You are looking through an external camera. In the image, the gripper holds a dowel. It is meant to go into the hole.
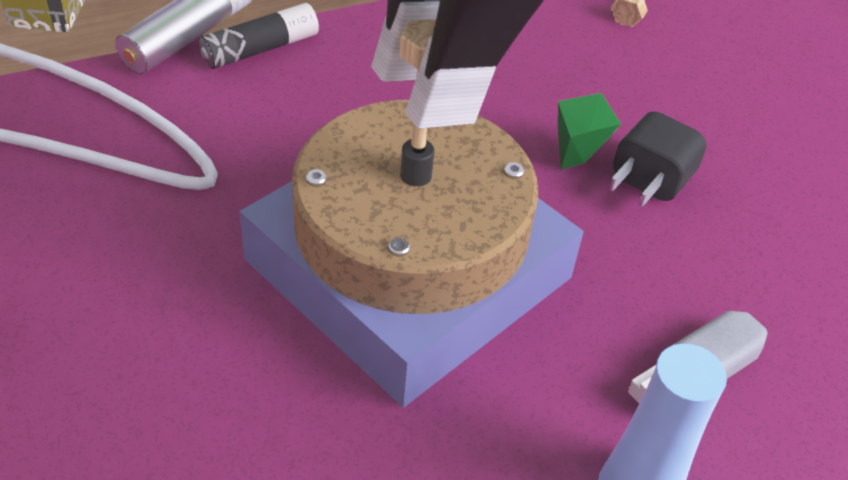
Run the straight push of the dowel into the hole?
Yes. It's lined up and straight, so slide it straight in.

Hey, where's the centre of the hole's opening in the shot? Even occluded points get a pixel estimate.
(418,148)

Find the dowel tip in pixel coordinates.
(418,145)

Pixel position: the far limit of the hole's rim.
(418,142)

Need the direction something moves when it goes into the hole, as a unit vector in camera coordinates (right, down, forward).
[-0.06, 0.67, 0.74]

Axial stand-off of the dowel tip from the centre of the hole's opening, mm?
1.4 mm

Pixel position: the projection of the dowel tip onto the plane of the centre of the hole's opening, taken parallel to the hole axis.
(418,148)

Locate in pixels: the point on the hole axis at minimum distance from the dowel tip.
(418,144)

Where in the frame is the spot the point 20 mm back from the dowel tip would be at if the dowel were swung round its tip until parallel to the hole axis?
(422,95)
